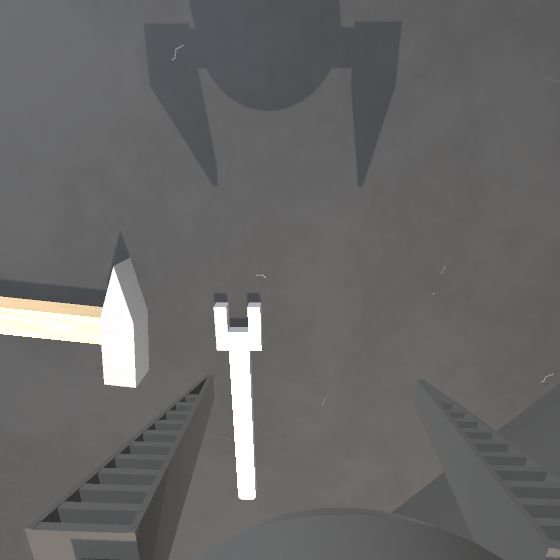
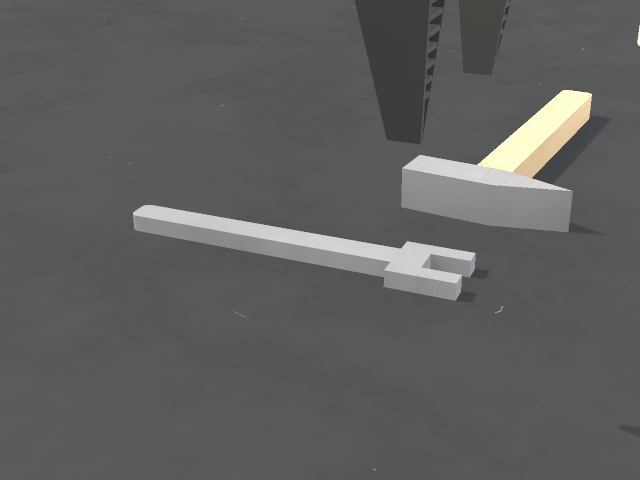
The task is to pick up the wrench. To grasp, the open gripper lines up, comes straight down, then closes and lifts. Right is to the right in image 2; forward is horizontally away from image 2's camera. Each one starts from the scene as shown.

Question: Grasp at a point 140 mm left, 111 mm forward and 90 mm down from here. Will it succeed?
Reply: No

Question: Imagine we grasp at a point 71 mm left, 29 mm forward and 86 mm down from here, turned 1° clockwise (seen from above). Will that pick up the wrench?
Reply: No

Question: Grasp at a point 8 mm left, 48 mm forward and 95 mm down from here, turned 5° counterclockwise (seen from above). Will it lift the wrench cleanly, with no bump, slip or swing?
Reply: No.
